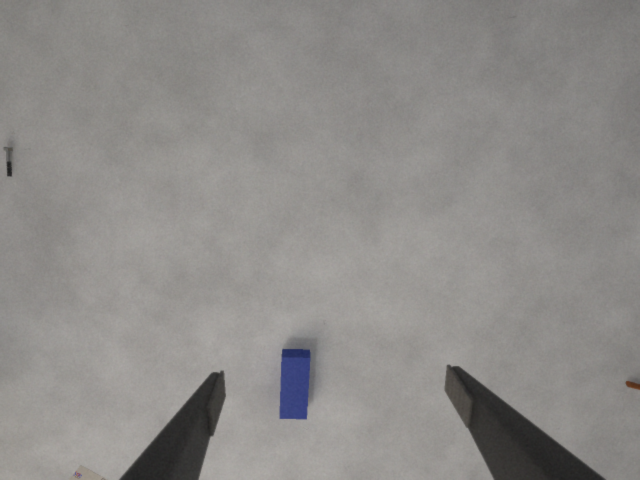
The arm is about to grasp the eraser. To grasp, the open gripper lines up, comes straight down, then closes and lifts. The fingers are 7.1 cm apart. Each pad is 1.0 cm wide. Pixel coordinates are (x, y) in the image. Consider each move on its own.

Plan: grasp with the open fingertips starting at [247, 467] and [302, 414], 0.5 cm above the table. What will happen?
A finger hits the eraser on the way in.

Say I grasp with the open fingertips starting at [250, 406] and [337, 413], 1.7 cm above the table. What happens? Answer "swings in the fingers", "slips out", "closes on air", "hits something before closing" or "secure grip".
closes on air

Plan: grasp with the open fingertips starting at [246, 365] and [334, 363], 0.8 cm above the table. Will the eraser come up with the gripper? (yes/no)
yes

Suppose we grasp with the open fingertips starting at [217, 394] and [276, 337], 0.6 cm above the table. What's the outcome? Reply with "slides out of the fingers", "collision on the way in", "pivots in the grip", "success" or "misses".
misses

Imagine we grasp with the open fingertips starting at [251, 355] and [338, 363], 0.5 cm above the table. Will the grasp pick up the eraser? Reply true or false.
true

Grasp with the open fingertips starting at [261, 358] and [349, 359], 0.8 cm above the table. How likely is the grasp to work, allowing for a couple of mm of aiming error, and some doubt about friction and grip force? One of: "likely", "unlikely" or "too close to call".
likely

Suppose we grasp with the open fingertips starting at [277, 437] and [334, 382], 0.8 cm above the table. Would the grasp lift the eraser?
No

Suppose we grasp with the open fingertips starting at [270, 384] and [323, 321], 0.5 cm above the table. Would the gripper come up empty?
Yes

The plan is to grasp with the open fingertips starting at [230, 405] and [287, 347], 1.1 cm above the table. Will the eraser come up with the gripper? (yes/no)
no

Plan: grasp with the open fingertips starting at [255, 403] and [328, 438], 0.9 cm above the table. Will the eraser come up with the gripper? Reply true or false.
false
